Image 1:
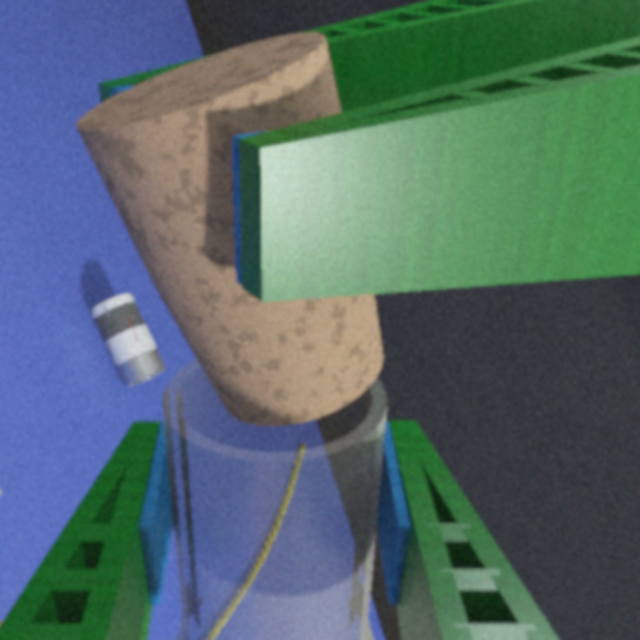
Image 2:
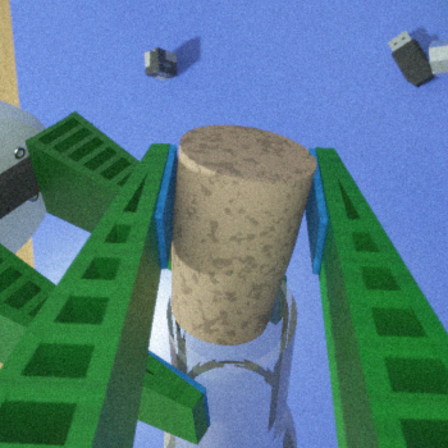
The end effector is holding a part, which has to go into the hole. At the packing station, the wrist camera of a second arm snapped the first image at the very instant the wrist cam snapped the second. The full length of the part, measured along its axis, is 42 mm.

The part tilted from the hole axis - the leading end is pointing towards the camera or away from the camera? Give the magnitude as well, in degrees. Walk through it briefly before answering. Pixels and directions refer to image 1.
If it were straight, the part would be seen about 60° from end-on
It's seen about 59° from end-on
Its back end leans 60 - 59 = 1° towards the camera, so its leading end points away from the camera
Answer: Away, 1°
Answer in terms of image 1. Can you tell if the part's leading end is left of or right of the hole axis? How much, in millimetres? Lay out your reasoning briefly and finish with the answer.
Leading end at (301, 373), hole at (274, 394)
Gap along the axis ≈ 4.0 mm
Pushed straight in, it lands at (300, 397)
Its miss has a component of 26.0 px right
Scale that way ≈ 6.84 px/mm
Offset = 26.0 / 6.84 = 3.8 mm
Answer: Right, 3.8 mm
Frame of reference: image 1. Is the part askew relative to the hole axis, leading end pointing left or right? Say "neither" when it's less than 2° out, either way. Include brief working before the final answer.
Leading end at (301, 373)
30 mm back along its center line: (232, 176)
If it were straight, that would be at (305, 163)
The difference has a component of 72.9 px left
At about 8.13 px/mm, that's 72.9 / 8.13 = 9.0 mm
Its back end leans asin(9.0 / 30) = 17° that way, so its leading end points right
Answer: Right
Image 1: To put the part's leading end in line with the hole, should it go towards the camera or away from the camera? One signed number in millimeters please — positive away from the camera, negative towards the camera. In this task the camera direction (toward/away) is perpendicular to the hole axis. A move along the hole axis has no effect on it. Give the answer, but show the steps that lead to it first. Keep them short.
Image 1: leading end at (301, 373), hole at (274, 394)
Image 2: leading end at (220, 308), hole at (231, 308)
Let g be the gap along the axis, d the offset away from image 1's camera, and s the offset to the right in image 1
s ≈ 3.8 mm
In image 1 it looks 2.9 mm out along the axis: 0.85 g + 0.53 d - 0.01 s = 2.9
In image 2 it looks -2.8 mm across the axis (right is positive): 0.82 d - 0.57 s = -2.8
Solving: g = 3.9 mm, d = -0.8 mm
Answer: 0.8
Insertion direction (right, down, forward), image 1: [0.00, 0.86, 0.51]
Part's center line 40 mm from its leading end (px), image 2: (246, 157)
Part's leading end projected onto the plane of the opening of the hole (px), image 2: (220, 318)
